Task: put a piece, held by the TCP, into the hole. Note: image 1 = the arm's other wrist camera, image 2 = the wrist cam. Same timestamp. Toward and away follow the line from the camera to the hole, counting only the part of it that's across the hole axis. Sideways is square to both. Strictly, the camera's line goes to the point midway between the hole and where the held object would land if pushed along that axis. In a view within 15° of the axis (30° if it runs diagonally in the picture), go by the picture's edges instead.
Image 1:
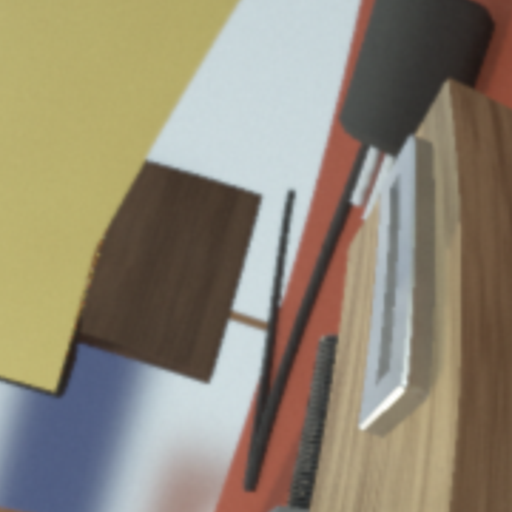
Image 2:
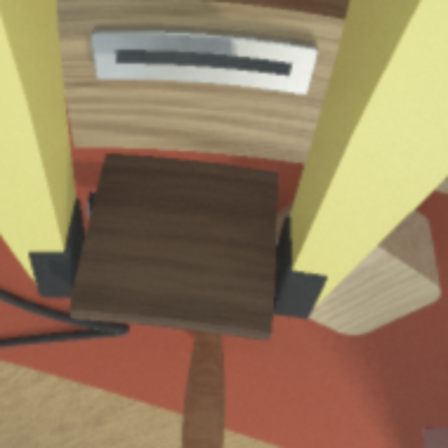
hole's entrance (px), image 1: (391, 266)
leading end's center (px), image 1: (239, 281)
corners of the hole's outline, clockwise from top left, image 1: (400, 170), (389, 371), (375, 385), (390, 187)
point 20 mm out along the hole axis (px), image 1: (261, 219)
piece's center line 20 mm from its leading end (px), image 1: (121, 245)
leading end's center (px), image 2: (191, 164)
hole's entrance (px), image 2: (203, 60)
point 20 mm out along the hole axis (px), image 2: (199, 111)
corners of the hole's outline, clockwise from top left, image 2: (114, 49), (293, 62), (290, 76), (115, 63)
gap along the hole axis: 19 mm
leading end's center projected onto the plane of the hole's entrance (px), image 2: (195, 113)
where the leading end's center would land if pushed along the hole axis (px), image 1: (350, 320)

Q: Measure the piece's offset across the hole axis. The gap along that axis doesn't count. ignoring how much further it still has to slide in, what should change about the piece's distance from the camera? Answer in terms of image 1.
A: make it closer

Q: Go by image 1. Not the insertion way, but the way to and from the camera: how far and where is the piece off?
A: 13 mm too far from the camera

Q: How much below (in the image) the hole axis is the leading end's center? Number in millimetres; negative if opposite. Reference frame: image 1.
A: 10

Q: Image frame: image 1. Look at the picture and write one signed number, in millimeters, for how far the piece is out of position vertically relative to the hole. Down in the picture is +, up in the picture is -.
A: +10 mm

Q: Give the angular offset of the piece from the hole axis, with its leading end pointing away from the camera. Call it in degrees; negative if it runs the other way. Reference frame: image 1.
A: -2

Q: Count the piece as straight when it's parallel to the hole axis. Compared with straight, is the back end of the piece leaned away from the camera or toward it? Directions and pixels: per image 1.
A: Away from the camera
